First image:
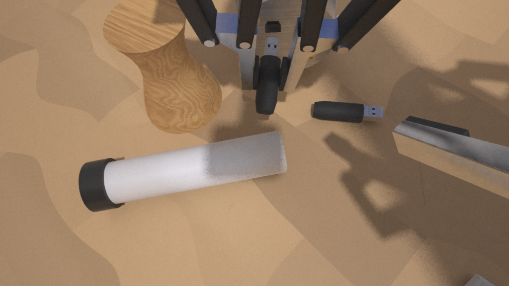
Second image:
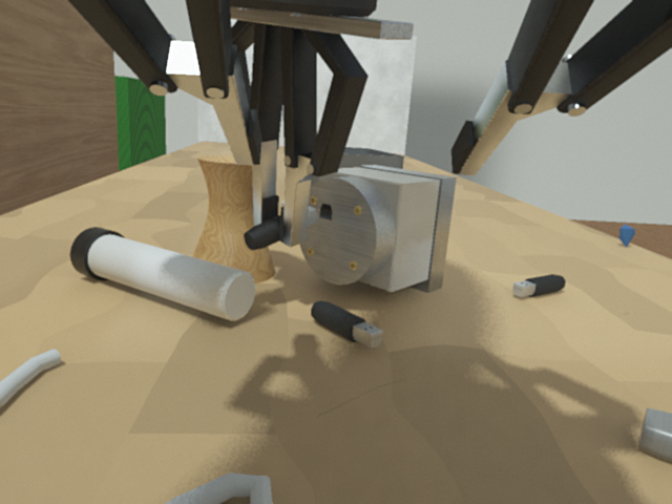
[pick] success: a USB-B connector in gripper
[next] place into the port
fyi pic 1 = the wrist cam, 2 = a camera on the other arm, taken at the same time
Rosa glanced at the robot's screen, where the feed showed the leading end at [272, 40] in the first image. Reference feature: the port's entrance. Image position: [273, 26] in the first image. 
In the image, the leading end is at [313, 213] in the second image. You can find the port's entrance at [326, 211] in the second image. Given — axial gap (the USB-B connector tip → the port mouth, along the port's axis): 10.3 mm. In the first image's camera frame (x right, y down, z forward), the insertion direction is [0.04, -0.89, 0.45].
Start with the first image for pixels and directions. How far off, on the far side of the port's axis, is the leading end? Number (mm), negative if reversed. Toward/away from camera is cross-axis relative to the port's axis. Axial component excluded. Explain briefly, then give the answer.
The first image: leading end at [272, 40], port at [273, 26]
The second image: leading end at [313, 213], port at [326, 211]
Let g be the gap along the axis, d the offset away from the first image's camera, and s the offset to the right in the first image
s ≈ -0.1 mm
In the first image it looks 7.1 mm out along the axis: 0.69 g + 0.73 d = 7.1
In the second image it looks 0.0 mm across the axis (down is positive): 0.95 d + 0.32 s = 0.0
Solving: g = 10.3 mm, d = 0.0 mm
=> 0.0
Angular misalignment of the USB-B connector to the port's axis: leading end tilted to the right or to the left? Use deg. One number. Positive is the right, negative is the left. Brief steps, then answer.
Leading end at [272, 40]
30 mm back along its center line: [267, 89]
If it were straight, that would be at [271, 82]
The difference has a component of 4.5 px to the left
At about 1.85 px/mm, that's 4.5 / 1.85 = 2.4 mm
Its rear end leans asin(2.4 / 30) = 5° that way, so its leading end points to the right
=> 5
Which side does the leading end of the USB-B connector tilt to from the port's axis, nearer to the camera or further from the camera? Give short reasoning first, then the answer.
If it were straight, the USB-B connector would be seen about 46° from end-on
It's seen about 61° from end-on
Its rear end leans 61 - 46 = 15° further from the camera, so its leading end points nearer to the camera
=> Nearer
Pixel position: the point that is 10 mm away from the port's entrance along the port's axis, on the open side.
[272, 39]
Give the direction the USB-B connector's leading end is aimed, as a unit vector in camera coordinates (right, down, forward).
[0.11, -0.98, 0.19]
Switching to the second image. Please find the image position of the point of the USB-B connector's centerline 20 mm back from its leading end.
[284, 225]
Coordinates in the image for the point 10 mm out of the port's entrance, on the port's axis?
[313, 213]
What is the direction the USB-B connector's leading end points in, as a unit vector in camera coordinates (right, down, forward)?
[0.73, -0.38, 0.56]
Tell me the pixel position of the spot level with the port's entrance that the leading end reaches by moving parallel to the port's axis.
[325, 211]
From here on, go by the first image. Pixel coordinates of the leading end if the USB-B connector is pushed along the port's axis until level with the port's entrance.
[272, 26]
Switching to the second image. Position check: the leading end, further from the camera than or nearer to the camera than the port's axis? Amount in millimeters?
0.1 mm further
